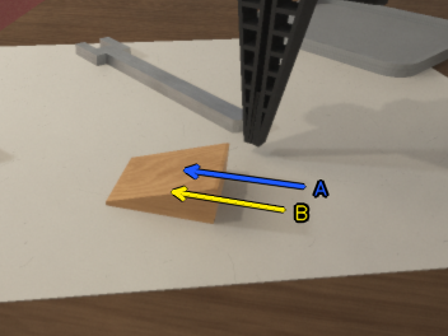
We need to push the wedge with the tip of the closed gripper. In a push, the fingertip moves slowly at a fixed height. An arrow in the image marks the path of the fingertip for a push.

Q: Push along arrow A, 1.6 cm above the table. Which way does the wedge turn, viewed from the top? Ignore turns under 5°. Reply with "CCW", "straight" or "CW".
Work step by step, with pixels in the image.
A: The push goes from (303, 186) to (186, 170).
In the image, it goes mostly left.
The center of mass is at (182, 180). Projected to the push's height, it's at (183, 170).
The push's line passes through the center of mass.
Pushing left, through the center of mass, slides it with almost no turn.
Answer: straight
